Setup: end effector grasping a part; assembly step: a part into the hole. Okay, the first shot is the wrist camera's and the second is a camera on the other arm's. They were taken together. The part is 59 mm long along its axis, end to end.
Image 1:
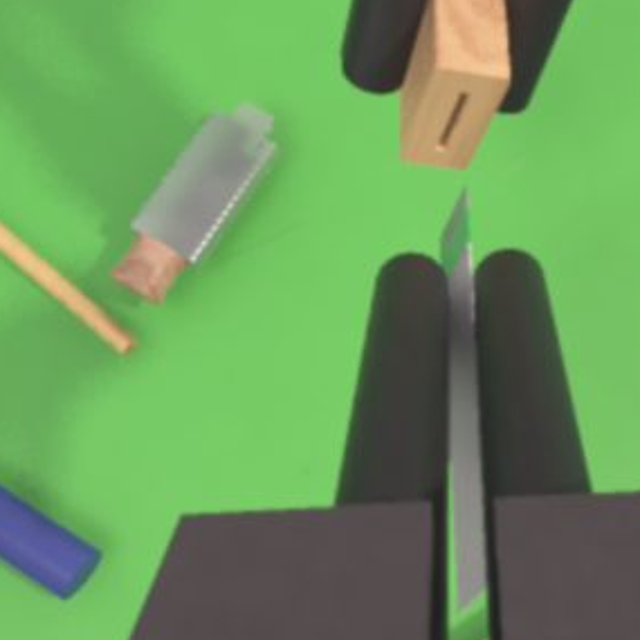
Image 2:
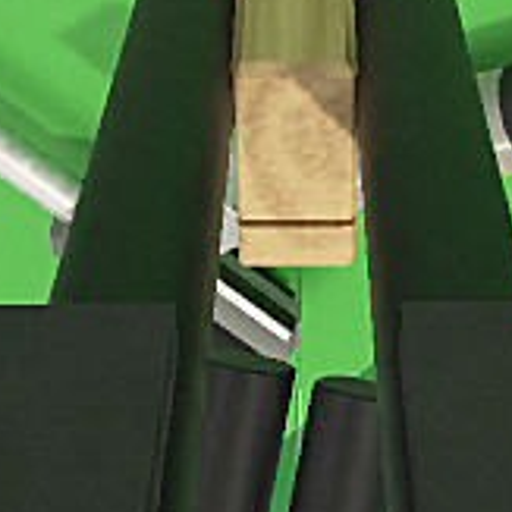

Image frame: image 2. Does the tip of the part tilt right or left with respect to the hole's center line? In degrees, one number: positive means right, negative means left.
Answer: +1
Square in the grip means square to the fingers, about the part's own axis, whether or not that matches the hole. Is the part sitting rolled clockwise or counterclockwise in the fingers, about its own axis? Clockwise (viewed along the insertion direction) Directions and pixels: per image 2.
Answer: Clockwise
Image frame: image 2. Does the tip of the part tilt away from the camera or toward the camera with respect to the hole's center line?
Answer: Away
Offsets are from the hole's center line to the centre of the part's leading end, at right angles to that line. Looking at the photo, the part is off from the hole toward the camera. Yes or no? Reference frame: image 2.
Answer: No
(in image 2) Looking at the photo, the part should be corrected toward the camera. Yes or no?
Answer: Yes
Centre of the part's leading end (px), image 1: (452, 213)
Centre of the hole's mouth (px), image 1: (452, 122)
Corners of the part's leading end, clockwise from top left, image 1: (463, 186), (466, 187), (442, 237), (439, 237)
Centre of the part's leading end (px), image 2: (298, 280)
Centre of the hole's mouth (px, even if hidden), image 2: (297, 184)
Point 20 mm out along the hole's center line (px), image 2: (299, 319)
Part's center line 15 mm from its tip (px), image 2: (298, 379)
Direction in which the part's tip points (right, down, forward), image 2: [0.00, -0.87, -0.49]
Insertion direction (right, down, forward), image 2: [-0.01, -0.83, -0.55]
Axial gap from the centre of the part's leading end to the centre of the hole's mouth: 15.8 mm
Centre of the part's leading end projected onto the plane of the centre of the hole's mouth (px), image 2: (297, 173)
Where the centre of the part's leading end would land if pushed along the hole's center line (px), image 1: (449, 129)
